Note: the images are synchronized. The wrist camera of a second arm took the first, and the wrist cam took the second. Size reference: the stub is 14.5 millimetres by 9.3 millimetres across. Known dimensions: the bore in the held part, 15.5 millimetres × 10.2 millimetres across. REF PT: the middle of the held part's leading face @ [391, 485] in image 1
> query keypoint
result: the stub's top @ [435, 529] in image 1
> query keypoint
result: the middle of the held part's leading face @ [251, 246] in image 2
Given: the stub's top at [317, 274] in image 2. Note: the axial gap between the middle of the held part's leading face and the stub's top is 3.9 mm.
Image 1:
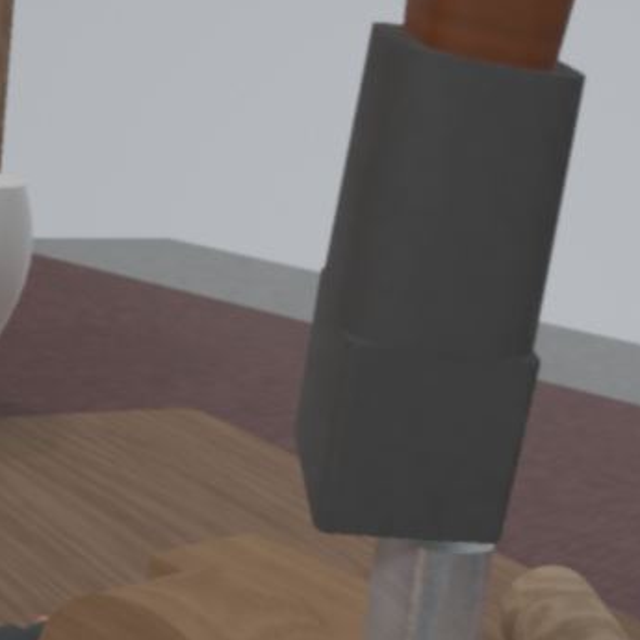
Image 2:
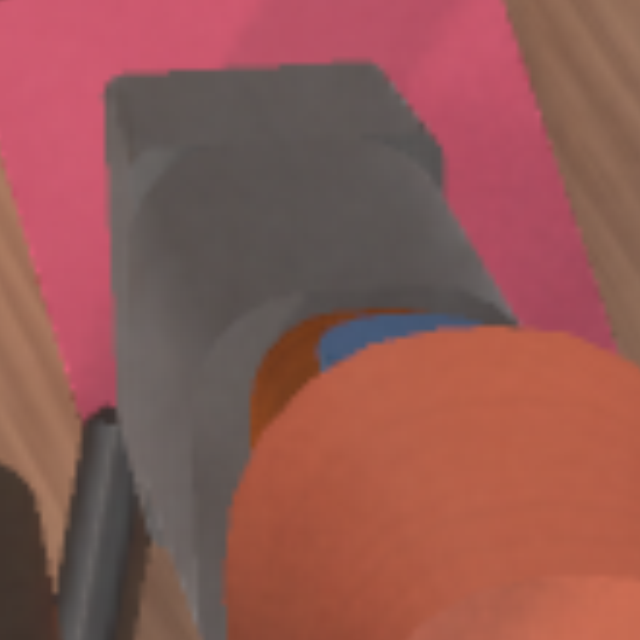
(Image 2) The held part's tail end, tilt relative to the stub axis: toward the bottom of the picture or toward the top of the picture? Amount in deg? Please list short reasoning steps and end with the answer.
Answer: Leading end at [251, 246]
50 mm back along its center line: [385, 531]
If it were straight, that would be at [358, 370]
The difference has a component of 164.0 px toward the bottom of the picture
At about 20.41 px/mm, that's 164.0 / 20.41 = 8.0 mm
Its tail end leans asin(8.0 / 50) = 9° that way, so its leading end points toward the top of the picture
Answer: Down, 9°
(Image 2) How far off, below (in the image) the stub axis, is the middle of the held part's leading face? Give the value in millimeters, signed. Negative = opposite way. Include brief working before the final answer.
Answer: Leading end at [251, 246], stub at [317, 274]
Gap along the axis ≈ 3.9 mm
Pushed straight on, it lands at [245, 239]
Its miss has a component of 35.3 px toward the top of the picture
Scale that way ≈ 15.01 px/mm
Offset = 35.3 / 15.01 = 2.4 mm
Answer: -2.4
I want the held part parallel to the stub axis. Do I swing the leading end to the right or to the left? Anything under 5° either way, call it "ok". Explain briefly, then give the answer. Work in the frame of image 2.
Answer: Leading end at [251, 246]
50 mm back along its center line: [385, 531]
If it were straight, that would be at [358, 370]
The difference has a component of 25.0 px to the right
At about 19.48 px/mm, that's 25.0 / 19.48 = 1.3 mm
Its tail end leans asin(1.3 / 50) = 1° that way, so its leading end points to the left
Answer: ok
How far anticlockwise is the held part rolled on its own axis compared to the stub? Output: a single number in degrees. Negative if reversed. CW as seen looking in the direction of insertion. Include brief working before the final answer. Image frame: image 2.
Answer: Across its leading end, its midline runs from [109, 254] to [392, 238]
Matched to the stub, that would run from [115, 288] to [386, 204]
So it's rolled about 14° clockwise
Answer: -14
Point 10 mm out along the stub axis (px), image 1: [448, 439]
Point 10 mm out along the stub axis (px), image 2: [337, 295]
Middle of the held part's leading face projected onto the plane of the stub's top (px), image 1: [386, 519]
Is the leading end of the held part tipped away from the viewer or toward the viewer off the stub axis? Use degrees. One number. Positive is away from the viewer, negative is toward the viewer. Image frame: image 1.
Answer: 9
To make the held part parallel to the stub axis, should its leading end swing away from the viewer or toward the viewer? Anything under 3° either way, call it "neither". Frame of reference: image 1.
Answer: Toward
